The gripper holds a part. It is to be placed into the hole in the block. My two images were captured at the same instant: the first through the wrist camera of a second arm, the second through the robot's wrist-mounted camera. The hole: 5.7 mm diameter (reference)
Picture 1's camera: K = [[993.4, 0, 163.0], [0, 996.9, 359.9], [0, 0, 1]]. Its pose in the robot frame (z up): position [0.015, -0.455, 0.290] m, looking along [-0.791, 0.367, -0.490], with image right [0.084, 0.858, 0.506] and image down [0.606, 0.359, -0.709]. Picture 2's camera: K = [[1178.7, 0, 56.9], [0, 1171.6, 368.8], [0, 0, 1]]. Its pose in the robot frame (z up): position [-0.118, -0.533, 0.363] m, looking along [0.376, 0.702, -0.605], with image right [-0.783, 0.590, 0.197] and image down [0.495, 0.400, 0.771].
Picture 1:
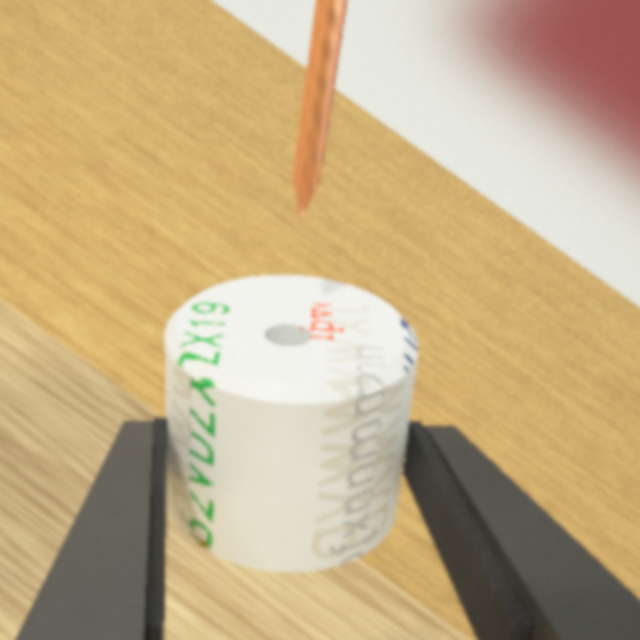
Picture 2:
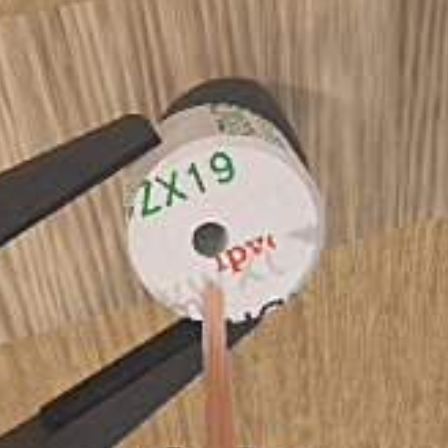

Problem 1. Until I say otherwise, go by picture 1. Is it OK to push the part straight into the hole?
No. Swing the part's back end 4.0° left and 5.7° to the far side, pivoting on its leading end. Move the part 2 mm to the far side. Then guide it straight in.

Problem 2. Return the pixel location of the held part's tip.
(301, 216)

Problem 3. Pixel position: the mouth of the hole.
(287, 335)

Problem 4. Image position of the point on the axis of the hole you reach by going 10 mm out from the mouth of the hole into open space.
(292, 257)

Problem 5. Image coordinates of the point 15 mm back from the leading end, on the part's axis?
(320, 82)

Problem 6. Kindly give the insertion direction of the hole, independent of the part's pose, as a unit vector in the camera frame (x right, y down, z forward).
[0.01, 0.86, 0.50]

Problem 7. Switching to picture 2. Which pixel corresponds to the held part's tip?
(211, 280)

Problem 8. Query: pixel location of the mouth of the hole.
(210, 239)

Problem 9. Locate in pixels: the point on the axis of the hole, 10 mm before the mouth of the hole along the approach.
(216, 259)

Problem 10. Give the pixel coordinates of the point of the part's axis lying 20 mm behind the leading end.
(214, 346)

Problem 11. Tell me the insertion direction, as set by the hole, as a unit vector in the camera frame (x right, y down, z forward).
[0.03, -0.39, 0.92]

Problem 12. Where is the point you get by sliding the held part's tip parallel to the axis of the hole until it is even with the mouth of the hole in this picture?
(202, 247)

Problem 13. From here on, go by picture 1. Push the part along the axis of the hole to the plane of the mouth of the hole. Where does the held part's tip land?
(293, 342)

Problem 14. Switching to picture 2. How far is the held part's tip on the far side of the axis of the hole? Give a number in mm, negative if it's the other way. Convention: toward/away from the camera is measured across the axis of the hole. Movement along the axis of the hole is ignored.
1

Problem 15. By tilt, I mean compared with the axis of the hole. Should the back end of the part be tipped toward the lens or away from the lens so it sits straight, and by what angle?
Toward the lens, 4.6°
